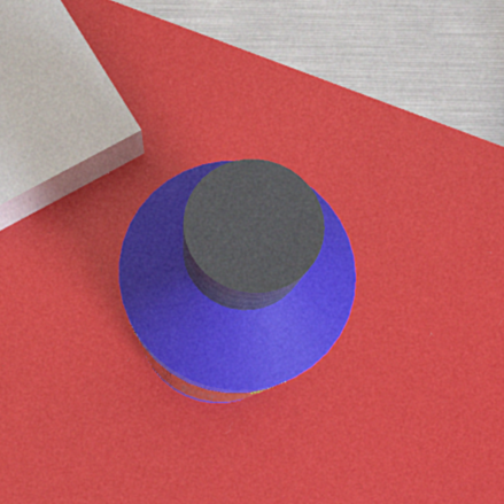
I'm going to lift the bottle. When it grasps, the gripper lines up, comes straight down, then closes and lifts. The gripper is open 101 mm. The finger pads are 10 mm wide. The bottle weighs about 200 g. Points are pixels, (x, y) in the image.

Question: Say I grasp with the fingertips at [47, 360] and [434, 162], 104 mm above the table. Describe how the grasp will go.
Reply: It's held firmly, and lifts cleanly.
